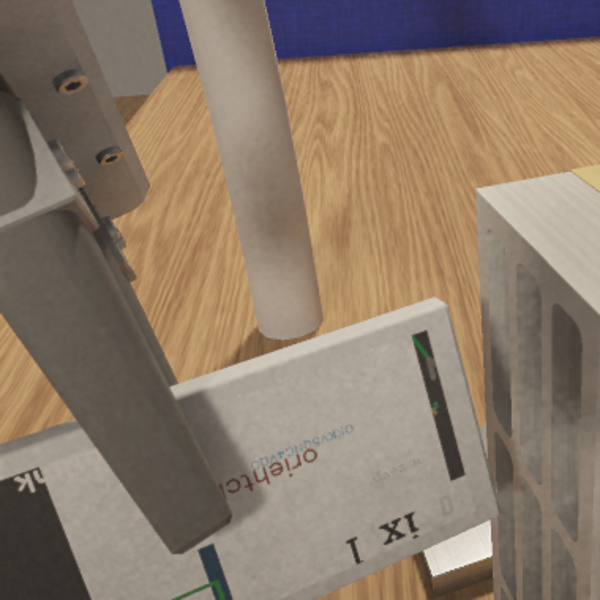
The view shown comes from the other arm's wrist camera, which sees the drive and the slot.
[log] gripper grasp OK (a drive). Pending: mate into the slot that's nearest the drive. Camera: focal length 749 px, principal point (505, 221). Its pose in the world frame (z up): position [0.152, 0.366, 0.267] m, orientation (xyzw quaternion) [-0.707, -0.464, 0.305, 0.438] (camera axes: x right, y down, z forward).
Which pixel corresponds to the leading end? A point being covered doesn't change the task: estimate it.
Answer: (470, 406)

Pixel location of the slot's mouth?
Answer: (529, 378)

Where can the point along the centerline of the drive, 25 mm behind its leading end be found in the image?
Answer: (342, 457)

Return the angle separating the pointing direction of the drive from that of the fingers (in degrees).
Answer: 78

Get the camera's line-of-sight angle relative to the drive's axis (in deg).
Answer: 78

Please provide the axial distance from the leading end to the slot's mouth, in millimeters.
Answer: 12.4

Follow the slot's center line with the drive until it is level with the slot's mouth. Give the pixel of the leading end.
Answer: (529, 389)

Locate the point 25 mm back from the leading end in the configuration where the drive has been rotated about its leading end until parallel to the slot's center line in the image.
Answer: (339, 444)

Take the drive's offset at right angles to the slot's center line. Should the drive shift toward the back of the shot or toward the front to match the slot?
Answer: Toward the front

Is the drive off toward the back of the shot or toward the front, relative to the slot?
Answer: Toward the back

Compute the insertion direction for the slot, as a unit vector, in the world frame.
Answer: [0.00, 1.00, 0.00]

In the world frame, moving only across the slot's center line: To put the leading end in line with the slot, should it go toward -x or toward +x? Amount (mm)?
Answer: 0.1 mm -x

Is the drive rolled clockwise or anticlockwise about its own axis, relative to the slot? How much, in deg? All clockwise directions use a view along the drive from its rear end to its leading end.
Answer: 17° anticlockwise

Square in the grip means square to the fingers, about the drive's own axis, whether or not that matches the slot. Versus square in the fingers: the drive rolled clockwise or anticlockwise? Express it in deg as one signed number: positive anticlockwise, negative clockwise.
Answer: -22

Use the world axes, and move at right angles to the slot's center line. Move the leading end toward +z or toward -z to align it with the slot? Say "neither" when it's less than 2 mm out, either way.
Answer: +z

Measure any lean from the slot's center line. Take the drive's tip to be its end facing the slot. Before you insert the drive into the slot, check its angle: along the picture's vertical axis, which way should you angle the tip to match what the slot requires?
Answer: Down

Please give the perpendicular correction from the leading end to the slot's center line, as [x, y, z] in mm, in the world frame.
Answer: [-0.1, 0.0, 2.5]
